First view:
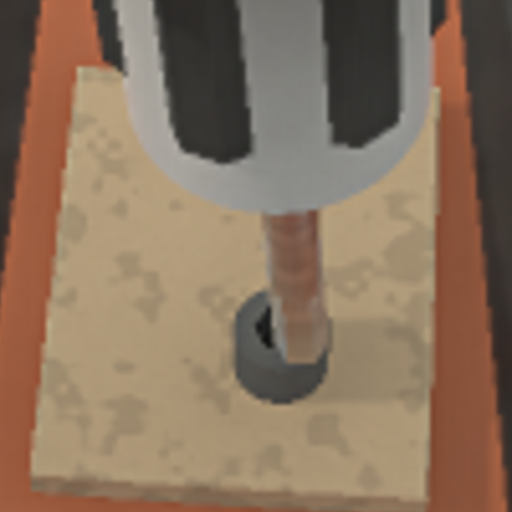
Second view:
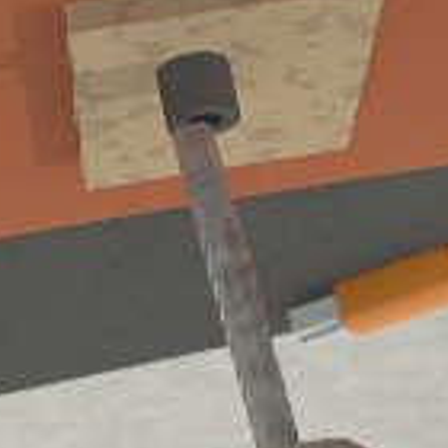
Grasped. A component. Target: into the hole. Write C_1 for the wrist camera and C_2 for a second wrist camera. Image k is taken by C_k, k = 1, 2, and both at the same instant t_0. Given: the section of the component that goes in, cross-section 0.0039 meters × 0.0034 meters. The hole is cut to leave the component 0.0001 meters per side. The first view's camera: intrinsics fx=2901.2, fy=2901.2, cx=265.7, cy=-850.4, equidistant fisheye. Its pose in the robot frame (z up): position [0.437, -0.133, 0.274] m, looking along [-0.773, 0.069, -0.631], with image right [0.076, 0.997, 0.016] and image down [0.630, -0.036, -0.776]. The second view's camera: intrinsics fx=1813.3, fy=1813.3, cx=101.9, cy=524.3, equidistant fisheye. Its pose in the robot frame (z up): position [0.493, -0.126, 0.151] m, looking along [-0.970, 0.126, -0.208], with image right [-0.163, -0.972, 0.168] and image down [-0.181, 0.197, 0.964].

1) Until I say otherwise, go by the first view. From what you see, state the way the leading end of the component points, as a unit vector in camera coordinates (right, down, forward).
[0.05, 0.78, 0.63]
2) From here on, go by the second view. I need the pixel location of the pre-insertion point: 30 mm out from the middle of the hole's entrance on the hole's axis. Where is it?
(266, 427)
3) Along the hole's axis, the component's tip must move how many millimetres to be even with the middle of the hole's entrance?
1.3 mm
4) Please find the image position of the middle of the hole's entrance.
(203, 122)
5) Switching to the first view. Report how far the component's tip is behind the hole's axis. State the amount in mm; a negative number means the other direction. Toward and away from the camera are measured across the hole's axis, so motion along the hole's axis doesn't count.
-2.0
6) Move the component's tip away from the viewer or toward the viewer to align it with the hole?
away
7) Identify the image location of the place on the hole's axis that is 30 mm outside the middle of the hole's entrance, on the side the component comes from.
(291, 116)
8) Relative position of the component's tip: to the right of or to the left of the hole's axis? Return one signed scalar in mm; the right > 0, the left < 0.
+1.5
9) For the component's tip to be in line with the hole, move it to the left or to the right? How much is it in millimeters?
1.5 mm left
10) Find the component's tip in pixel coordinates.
(301, 344)
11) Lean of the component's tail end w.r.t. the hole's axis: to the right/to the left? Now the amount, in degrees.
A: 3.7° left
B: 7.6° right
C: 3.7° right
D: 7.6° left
A
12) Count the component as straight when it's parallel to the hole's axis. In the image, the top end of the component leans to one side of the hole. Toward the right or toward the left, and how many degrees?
Toward the left, 3.7°
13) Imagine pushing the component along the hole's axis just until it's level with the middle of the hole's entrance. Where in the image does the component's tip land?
(301, 352)
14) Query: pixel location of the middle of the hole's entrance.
(281, 328)
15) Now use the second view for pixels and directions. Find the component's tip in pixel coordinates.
(190, 129)
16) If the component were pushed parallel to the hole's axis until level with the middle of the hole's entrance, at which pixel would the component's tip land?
(188, 116)
